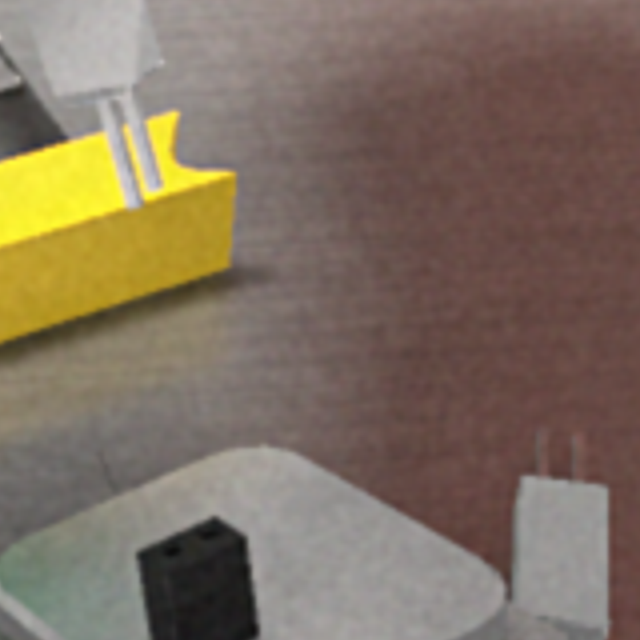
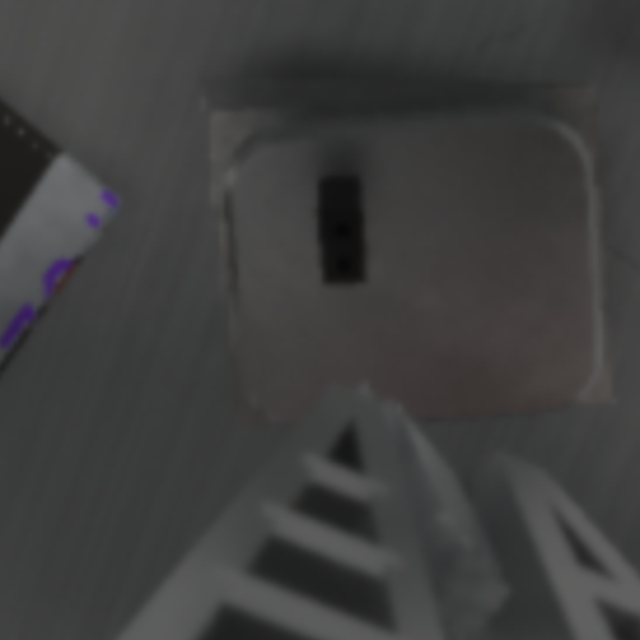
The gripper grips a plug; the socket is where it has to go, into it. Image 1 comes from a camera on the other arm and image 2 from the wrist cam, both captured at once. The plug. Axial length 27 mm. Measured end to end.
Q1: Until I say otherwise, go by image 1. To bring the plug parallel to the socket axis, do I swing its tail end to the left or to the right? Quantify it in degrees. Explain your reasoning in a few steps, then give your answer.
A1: Leading end at [146, 197]
10 mm back along its center line: [110, 72]
If it were straight, that would be at [127, 72]
The difference has a component of 17.3 px to the left
At about 13.52 px/mm, that's 17.3 / 13.52 = 1.3 mm
Its tail end leans asin(1.3 / 10) = 7° that way, so its leading end points to the right
Answer: right, 7°

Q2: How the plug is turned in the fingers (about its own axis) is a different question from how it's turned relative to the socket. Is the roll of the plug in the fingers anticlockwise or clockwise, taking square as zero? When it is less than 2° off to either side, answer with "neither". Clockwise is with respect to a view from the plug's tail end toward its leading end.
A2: clockwise

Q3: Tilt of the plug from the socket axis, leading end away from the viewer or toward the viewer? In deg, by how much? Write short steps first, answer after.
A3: If it were straight, the plug would be seen about 68° from end-on
It's seen about 75° from end-on
Its tail end leans 75 - 68 = 7° away from the viewer, so its leading end points toward the viewer
Answer: toward, 7°

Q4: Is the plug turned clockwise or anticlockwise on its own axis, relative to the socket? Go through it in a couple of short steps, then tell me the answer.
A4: Across its leading end, its midline runs from [140, 198] to [152, 196]
Matched to the socket, that would run from [142, 196] to [149, 198]
So it's rolled about 32° anticlockwise
Answer: anticlockwise

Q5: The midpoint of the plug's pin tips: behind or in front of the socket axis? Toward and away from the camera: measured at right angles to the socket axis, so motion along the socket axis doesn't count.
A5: behind

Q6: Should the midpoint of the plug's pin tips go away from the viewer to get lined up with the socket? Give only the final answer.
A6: no
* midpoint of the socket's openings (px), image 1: [190, 541]
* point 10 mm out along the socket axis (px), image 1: [174, 432]
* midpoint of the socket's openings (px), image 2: [342, 248]
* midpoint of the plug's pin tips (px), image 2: [378, 404]
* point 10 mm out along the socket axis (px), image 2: [342, 289]
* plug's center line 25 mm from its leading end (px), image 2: [446, 560]
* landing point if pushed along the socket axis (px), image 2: [370, 266]
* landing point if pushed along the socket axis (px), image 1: [194, 519]
